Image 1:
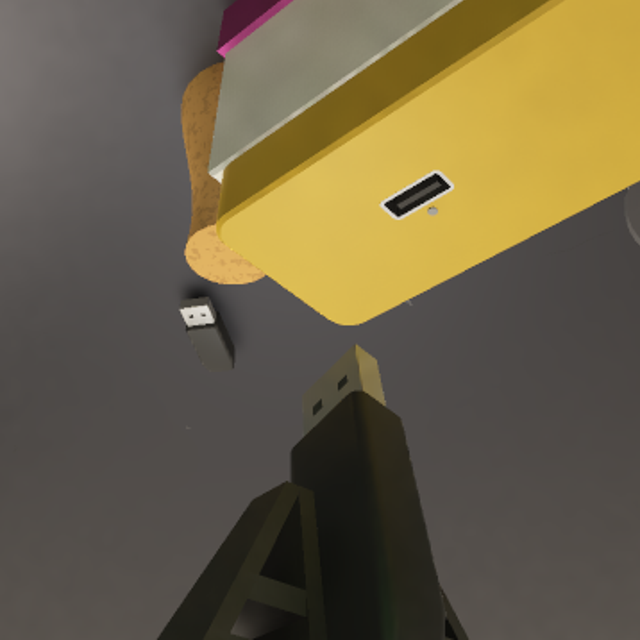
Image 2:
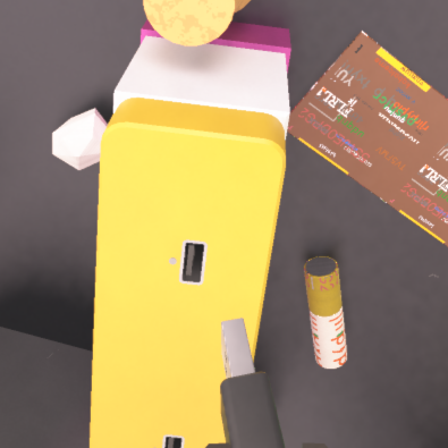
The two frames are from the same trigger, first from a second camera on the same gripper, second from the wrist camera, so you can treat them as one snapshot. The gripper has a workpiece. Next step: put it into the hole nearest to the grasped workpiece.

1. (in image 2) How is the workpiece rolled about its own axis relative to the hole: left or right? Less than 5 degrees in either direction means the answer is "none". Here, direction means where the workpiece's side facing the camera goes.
left
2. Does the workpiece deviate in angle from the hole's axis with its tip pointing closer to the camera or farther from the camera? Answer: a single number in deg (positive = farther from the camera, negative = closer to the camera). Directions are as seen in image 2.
-15
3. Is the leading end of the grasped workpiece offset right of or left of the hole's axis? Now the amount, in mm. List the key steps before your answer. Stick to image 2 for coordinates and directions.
Tip at (232, 335), hole at (193, 262)
Gap along the axis ≈ 38.3 mm
Pushed straight in, it lands at (239, 227)
Its miss has a component of 41.8 px right
Scale that way ≈ 3.86 px/mm
Offset = 41.8 / 3.86 = 10.8 mm
So: right, 10.8 mm
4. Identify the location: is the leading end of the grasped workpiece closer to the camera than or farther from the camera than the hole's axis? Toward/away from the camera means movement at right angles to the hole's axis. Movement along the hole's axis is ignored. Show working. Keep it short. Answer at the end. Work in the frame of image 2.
Image 2: tip at (232, 335), hole at (193, 262)
Image 1: tip at (338, 377), hole at (416, 195)
Let g be the gap along the axis, d the offset away from image 2's camera, and s the offset to the right in image 2
s ≈ 10.8 mm
In image 2 it looks 12.9 mm out along the axis: 0.61 g + 0.79 d - 0.04 s = 12.9
In image 1 it looks 24.5 mm out along the axis: 0.71 g - 0.33 d - 0.63 s = 24.5
Solving: g = 38.2 mm, d = -12.6 mm
So: closer
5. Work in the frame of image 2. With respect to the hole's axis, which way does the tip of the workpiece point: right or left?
left
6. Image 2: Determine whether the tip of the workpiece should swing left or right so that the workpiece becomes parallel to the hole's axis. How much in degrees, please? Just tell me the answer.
right, 15 degrees
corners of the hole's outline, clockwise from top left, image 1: (382, 204), (436, 172), (451, 187), (398, 217)
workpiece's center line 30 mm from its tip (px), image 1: (359, 556)
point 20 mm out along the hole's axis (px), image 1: (432, 278)
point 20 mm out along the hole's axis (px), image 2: (184, 315)
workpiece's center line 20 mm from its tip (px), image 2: (252, 435)
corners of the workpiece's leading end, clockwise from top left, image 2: (220, 320), (243, 316), (242, 348), (221, 352)
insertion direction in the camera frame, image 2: [0.00, -0.40, 0.92]
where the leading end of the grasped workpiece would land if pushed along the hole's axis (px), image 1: (330, 196)
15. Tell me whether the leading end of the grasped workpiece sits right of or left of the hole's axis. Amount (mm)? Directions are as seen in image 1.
left, 16.4 mm
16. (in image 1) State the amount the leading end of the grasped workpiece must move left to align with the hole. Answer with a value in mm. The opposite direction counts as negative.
-16.4
